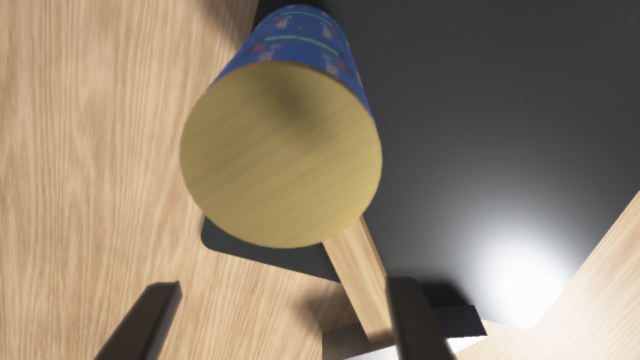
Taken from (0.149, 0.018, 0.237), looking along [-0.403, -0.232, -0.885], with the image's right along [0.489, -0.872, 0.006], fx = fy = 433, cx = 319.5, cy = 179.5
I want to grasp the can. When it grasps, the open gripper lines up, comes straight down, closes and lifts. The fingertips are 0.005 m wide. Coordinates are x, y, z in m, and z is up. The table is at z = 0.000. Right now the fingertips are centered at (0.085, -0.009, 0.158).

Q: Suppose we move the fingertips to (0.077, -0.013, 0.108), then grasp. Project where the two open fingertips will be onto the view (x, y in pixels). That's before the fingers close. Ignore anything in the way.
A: (226, 208) and (365, 205)

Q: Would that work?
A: No
